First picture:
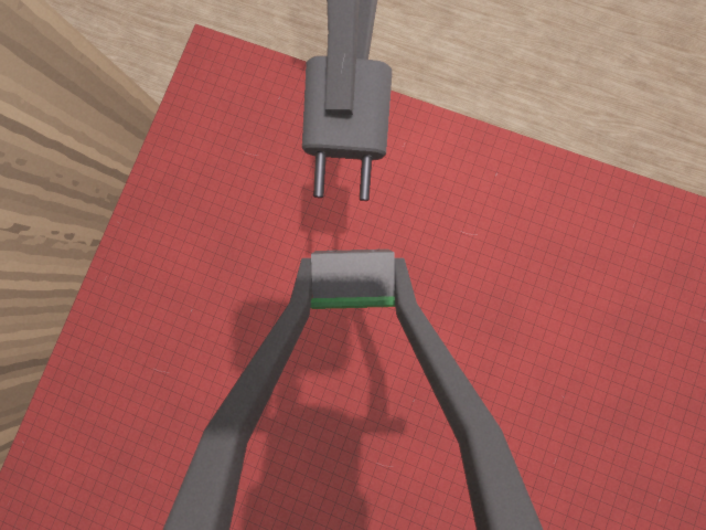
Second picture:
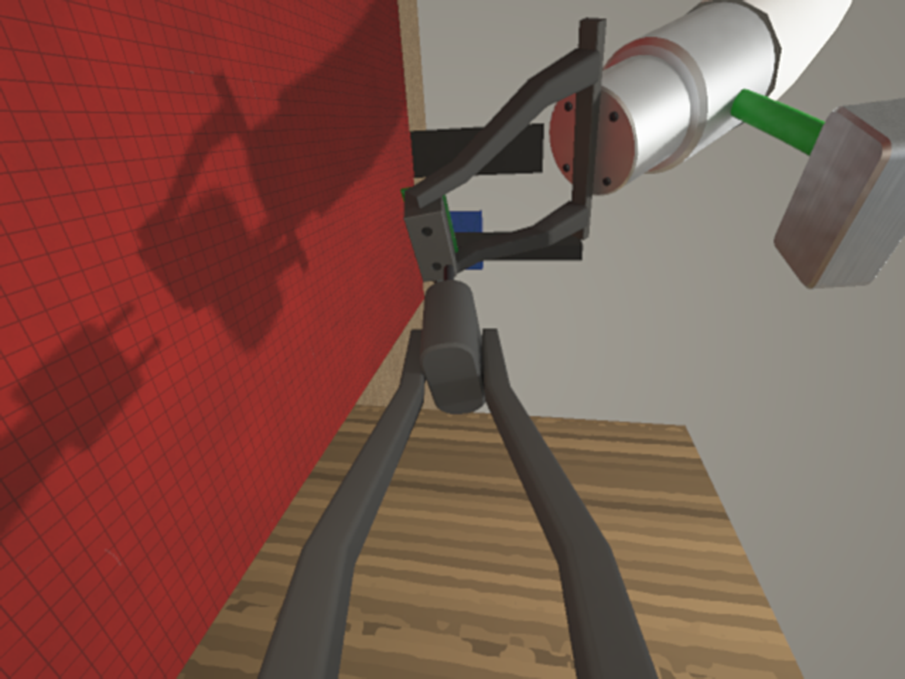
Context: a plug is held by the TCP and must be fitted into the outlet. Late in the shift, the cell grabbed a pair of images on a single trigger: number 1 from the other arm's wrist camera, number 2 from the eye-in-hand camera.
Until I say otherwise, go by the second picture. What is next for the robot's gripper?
Swing the plug's back end 3 degrees to the right and 5 degrees away from the viewer, pivoting on its tip. Shift the plug 0.008 m to the left and 0.003 m toward the viewer. Then slide it straight in.

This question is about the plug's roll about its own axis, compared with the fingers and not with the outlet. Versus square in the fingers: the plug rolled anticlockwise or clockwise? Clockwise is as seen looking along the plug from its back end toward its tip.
Anticlockwise
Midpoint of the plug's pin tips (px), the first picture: (341, 199)
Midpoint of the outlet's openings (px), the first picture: (352, 251)
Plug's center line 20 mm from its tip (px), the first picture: (344, 150)
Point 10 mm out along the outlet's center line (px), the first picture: (351, 228)
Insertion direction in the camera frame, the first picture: [0.02, 0.99, 0.12]
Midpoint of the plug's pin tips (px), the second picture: (453, 287)
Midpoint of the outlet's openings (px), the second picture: (431, 249)
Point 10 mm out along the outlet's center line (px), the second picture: (432, 263)
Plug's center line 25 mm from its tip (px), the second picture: (453, 327)
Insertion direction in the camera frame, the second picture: [-0.05, -0.74, 0.67]
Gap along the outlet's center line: 0.022 m
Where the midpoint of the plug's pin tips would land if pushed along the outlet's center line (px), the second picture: (450, 254)
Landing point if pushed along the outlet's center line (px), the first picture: (342, 252)

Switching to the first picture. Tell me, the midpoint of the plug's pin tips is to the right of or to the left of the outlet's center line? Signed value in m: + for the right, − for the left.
-0.004
